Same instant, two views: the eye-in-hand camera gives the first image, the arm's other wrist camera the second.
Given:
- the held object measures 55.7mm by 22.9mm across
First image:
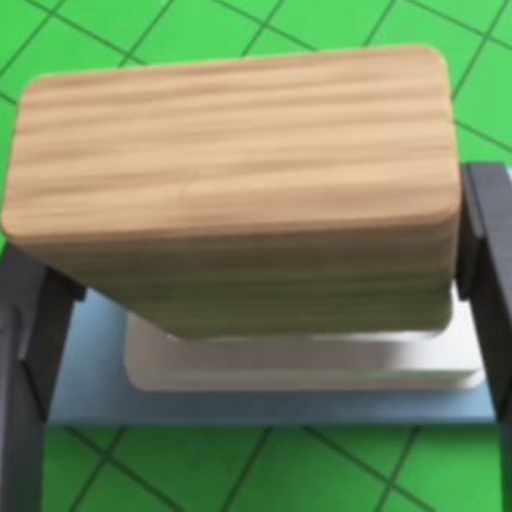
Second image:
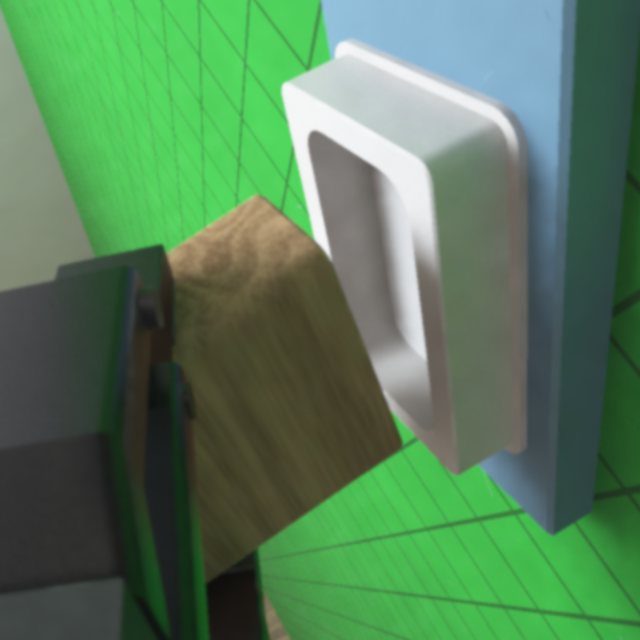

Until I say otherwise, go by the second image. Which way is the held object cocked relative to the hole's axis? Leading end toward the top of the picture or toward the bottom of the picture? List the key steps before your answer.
Leading end at (336, 327)
30 mm back along its center line: (197, 421)
If it were straight, that would be at (189, 408)
The difference has a component of 15.9 px toward the bottom of the picture
At about 5.81 px/mm, that's 15.9 / 5.81 = 2.7 mm
Its rear end leans asin(2.7 / 30) = 5° that way, so its leading end points toward the top of the picture
Answer: Up

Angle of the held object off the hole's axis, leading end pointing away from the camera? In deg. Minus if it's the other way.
-6

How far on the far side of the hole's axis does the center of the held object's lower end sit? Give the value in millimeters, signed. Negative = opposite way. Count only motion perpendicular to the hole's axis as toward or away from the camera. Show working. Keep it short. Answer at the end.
The second image: leading end at (336, 327), hole at (372, 290)
The first image: leading end at (303, 275), hole at (302, 268)
Let g be the gap along the axis, d the offset away from the second image's camera, and s the offset downward in the second image
s ≈ 2.7 mm
In the second image it looks 8.7 mm out along the axis: 0.94 g + 0.35 d = 8.7
In the first image it looks 0.0 mm across the axis (right is positive): -0.72 d - 0.7 s = 0.0
Solving: g = 10.2 mm, d = -2.6 mm
Answer: -2.6
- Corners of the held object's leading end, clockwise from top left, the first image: (175, 229), (436, 216), (447, 327), (168, 335)
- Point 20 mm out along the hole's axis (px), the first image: (301, 243)
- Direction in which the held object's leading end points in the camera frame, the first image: [0.17, 0.48, 0.86]
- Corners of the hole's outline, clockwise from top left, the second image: (301, 118), (405, 185), (436, 444), (352, 357)
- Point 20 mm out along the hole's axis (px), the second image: (279, 341)
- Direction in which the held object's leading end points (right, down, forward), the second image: [0.83, -0.55, 0.05]
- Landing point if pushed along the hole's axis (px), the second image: (385, 300)
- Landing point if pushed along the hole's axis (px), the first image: (303, 287)
